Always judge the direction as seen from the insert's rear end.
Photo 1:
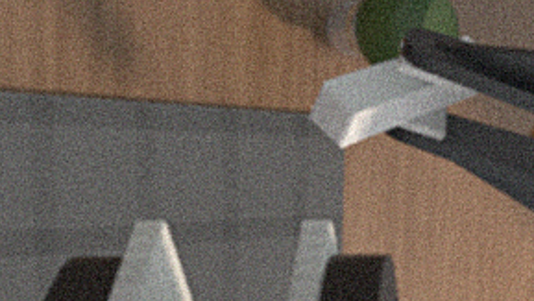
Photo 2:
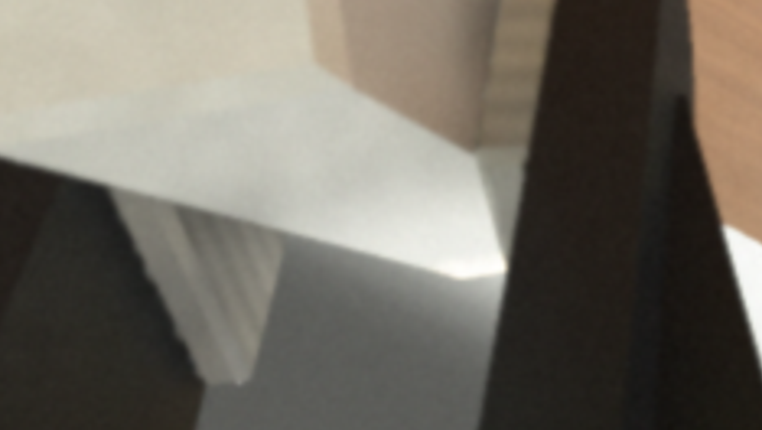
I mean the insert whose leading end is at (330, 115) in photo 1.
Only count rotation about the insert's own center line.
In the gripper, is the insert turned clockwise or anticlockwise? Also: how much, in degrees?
anticlockwise, 9 deg
